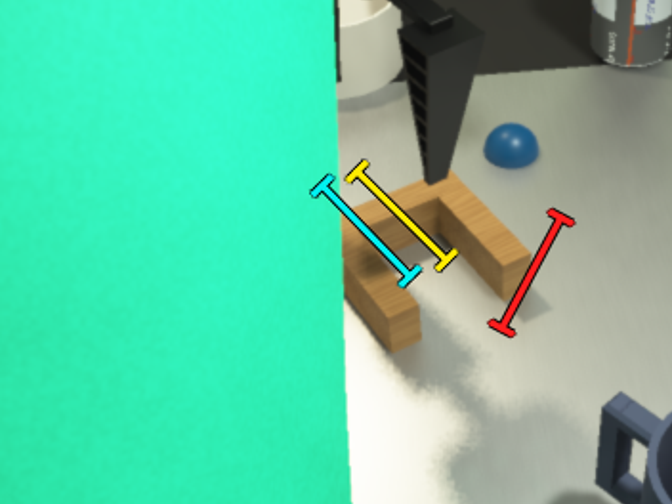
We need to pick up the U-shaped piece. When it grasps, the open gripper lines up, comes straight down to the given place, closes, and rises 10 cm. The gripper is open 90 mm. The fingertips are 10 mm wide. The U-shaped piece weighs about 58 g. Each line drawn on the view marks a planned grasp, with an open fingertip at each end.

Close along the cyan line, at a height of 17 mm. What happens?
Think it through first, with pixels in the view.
Open fingertips: (322, 185) and (409, 276)
Way in: clear.
The fingers overlap it by 9 mm from their tips.
Width at the pads: 17 mm
Once gripped, the pads press on it head-on.
Weight: about 58 g
Center of mass: (414, 248), 30 mm horizontally from the middle of where it's gripped
The pads can hold that.
Answer: It's held firmly, and lifts cleanly.
